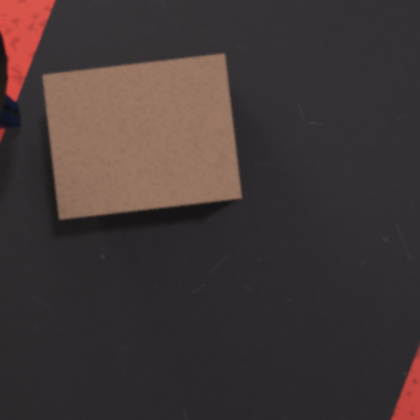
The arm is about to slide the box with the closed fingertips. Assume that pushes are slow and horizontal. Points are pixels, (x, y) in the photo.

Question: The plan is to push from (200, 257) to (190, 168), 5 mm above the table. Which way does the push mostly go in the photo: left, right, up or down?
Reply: up

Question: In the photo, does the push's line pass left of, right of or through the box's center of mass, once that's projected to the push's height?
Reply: Right of it

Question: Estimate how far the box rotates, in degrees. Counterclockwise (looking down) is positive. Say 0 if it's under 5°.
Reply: 11
